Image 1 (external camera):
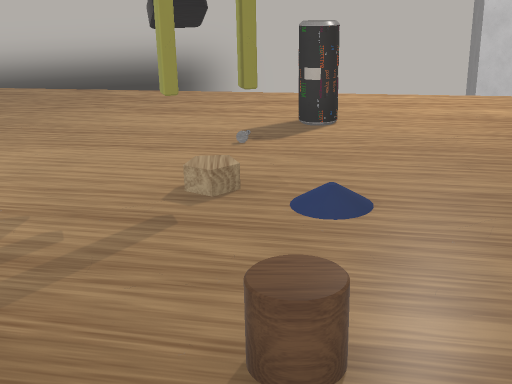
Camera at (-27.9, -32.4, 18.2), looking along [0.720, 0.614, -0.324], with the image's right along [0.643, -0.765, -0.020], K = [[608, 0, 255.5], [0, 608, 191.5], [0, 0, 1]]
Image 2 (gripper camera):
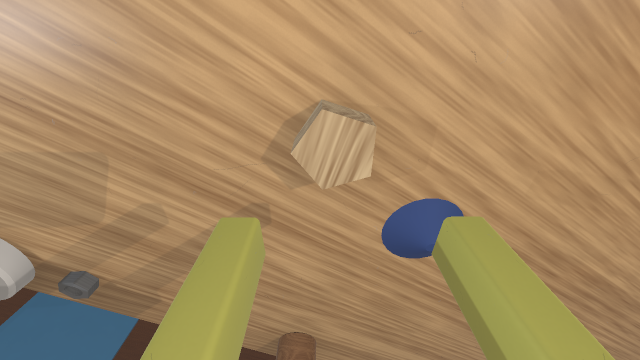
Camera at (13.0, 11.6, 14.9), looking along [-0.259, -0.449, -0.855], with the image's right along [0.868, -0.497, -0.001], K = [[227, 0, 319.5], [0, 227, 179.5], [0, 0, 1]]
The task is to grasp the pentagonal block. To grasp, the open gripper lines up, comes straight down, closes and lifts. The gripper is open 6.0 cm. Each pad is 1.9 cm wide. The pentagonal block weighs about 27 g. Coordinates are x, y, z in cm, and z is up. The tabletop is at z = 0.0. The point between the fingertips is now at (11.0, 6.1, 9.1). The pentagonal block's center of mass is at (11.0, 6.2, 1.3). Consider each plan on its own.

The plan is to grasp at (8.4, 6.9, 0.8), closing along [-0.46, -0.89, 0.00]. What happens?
It slips out as the fingers close.

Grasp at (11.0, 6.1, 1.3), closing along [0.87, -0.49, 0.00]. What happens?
It's held firmly, and lifts cleanly.

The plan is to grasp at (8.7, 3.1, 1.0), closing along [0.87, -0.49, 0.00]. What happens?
The fingers miss it, and close on air.

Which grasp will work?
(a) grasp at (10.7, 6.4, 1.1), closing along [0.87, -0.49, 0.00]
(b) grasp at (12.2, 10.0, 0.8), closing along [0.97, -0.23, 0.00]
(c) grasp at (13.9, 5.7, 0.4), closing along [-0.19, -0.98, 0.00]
(a)

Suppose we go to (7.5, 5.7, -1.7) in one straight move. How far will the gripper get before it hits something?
About 7.0 cm

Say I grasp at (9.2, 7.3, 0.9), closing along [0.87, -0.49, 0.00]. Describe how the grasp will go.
A finger hits the pentagonal block on the way in.

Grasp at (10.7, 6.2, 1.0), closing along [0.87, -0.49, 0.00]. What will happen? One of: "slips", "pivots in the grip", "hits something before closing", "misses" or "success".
success

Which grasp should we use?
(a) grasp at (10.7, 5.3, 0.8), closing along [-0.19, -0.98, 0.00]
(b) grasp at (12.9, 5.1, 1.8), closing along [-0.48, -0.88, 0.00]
(b)
